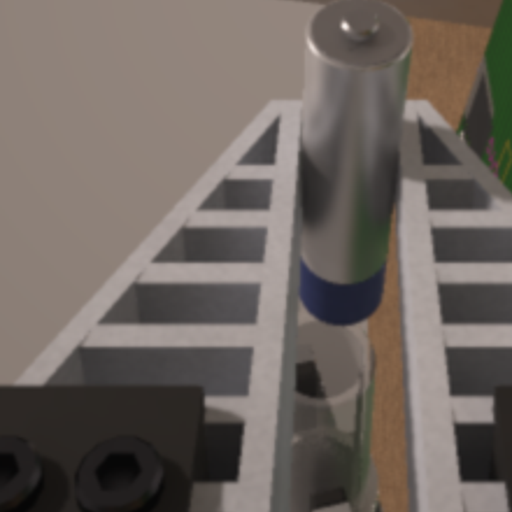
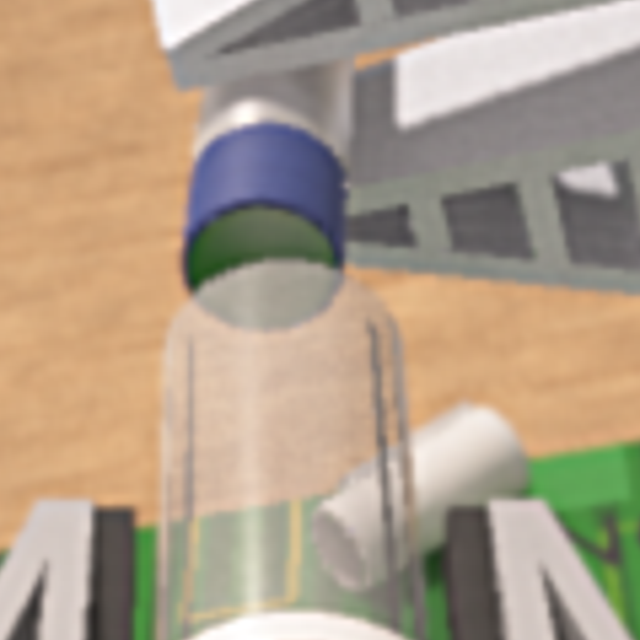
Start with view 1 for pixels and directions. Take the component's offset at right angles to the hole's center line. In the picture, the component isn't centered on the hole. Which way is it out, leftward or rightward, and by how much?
Rightward, 2.3 mm

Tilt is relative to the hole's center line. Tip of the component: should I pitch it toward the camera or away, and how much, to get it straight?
Toward, 3°

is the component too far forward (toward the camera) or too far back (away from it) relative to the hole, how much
too far back, 1.7 mm
